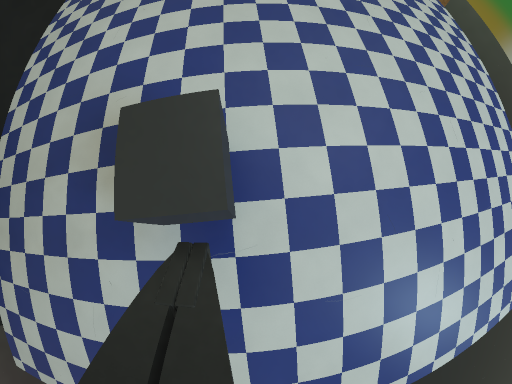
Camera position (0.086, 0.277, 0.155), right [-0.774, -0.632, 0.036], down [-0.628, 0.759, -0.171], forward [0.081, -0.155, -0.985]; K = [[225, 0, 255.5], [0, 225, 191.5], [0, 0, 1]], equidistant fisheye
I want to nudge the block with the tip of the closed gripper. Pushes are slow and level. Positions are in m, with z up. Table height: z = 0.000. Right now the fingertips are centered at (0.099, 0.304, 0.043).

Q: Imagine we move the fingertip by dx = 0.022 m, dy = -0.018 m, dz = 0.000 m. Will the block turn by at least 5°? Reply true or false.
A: false

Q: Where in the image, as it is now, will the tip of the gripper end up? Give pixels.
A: (185, 199)

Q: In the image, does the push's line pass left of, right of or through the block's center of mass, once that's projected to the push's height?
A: Through it

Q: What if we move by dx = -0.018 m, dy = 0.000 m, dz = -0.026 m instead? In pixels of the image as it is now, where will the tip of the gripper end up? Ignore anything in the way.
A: (227, 269)
